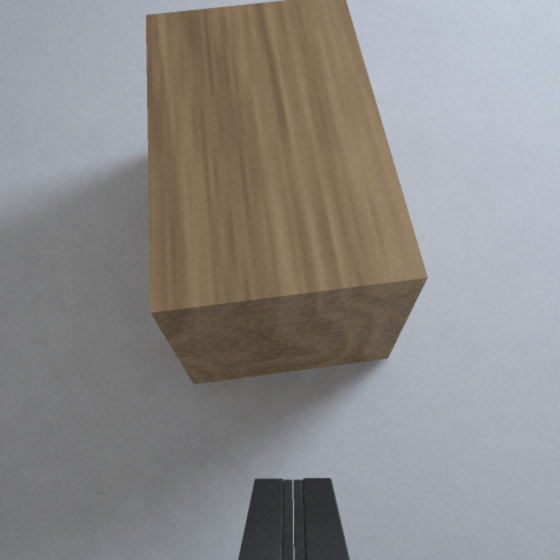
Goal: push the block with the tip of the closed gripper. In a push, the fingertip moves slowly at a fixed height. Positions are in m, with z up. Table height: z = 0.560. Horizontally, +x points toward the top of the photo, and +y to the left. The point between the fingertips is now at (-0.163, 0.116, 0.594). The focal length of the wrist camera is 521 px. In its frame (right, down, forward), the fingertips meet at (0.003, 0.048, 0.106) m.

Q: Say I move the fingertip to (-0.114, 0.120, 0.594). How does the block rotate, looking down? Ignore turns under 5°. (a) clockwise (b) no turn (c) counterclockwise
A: b

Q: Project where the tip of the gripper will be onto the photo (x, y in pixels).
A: (277, 297)

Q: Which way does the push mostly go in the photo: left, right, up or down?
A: up

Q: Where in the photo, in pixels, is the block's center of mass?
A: (268, 189)

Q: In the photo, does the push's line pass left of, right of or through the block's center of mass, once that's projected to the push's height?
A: Through it

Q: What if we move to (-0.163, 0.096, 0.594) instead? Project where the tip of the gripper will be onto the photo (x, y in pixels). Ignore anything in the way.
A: (393, 516)
